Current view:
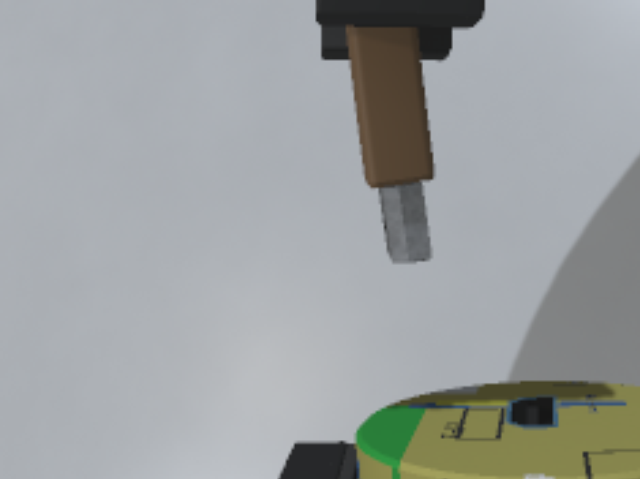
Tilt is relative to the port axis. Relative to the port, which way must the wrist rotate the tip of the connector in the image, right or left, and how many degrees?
Left, 6 degrees
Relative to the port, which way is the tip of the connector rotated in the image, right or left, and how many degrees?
Right, 6 degrees
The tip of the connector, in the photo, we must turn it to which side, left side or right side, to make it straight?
left
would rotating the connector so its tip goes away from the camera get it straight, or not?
no
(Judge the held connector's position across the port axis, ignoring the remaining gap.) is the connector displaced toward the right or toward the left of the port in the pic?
toward the left
